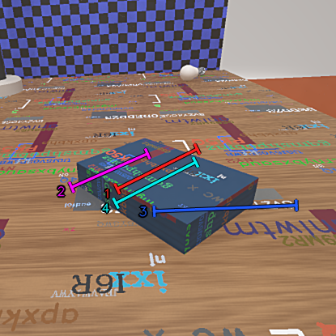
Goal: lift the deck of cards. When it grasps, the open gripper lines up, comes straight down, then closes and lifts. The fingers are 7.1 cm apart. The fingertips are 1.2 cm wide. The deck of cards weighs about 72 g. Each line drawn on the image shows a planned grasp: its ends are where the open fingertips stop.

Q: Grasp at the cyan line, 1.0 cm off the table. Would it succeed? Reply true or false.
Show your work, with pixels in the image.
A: Open fingertips: [115, 203] and [195, 162]
Way in: clear.
The fingers overlap it by 0.7 cm from their tips.
Width at the pads: 6.0 cm
Once gripped, the pads press on it head-on.
Weight: about 72 g
Center of mass: [159, 182], 0.0 cm horizontally from the middle of where it's gripped
The pads can hold that.
Answer: true
